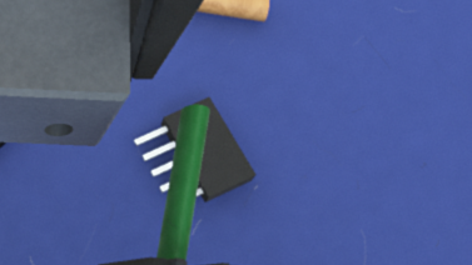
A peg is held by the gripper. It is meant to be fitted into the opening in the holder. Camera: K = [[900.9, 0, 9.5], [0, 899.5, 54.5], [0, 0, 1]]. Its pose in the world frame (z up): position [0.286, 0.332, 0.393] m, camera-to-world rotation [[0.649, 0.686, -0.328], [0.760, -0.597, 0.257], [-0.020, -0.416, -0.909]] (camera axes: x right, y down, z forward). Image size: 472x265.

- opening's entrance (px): (58, 130)
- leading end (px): (195, 110)
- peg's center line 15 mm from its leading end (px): (176, 228)
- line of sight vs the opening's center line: 77 degrees
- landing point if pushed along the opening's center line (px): (194, 91)
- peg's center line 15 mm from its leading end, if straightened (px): (198, 230)
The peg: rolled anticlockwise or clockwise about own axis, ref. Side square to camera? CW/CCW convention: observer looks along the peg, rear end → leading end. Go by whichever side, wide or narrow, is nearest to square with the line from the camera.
clockwise
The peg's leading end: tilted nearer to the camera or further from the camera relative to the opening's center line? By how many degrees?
nearer, 2 degrees
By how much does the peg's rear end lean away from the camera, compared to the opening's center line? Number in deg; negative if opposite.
2
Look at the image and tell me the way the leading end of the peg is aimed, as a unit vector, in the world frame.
[-0.59, 0.79, 0.17]
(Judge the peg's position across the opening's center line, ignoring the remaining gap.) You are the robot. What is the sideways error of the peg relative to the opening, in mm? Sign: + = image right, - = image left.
+18.9 mm
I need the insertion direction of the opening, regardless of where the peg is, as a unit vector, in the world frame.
[-0.73, 0.67, 0.12]
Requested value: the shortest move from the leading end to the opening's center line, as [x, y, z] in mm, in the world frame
[-13.5, -10.4, -23.9]
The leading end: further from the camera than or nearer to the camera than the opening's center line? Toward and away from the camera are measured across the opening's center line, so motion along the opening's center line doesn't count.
nearer
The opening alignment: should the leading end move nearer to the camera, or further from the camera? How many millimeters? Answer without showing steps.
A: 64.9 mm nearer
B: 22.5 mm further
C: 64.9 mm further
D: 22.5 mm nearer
B
